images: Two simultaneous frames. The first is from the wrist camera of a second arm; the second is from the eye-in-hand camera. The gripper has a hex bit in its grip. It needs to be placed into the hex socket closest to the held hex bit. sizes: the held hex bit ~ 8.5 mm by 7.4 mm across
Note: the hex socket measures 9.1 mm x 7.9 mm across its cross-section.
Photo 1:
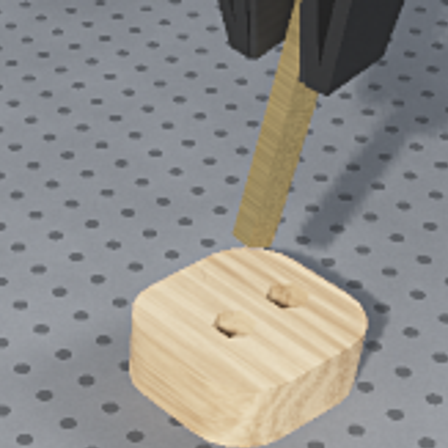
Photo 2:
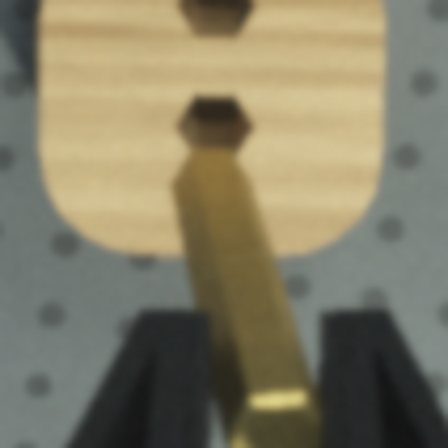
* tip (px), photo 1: [253, 236]
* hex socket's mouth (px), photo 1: [234, 324]
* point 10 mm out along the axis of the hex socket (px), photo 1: [240, 279]
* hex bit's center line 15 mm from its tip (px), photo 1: [274, 164]
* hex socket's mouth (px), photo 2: [214, 127]
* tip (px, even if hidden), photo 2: [210, 181]
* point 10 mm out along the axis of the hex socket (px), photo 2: [212, 165]
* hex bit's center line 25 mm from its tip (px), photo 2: [238, 291]
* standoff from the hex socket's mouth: 1.84 cm
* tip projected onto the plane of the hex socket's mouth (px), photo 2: [214, 110]
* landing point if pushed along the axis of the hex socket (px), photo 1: [241, 319]
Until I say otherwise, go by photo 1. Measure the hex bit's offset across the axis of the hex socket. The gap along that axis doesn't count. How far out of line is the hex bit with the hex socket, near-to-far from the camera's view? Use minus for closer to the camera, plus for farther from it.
+1.5 mm
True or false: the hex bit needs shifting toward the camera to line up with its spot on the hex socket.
True
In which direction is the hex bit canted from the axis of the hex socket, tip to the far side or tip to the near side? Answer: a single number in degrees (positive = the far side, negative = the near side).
3
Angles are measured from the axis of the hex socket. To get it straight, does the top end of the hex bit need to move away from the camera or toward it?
Away
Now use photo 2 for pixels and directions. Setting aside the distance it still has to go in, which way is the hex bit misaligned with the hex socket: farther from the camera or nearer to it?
Nearer
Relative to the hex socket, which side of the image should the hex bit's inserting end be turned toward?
Right
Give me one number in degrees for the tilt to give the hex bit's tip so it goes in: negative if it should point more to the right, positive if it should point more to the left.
-7°
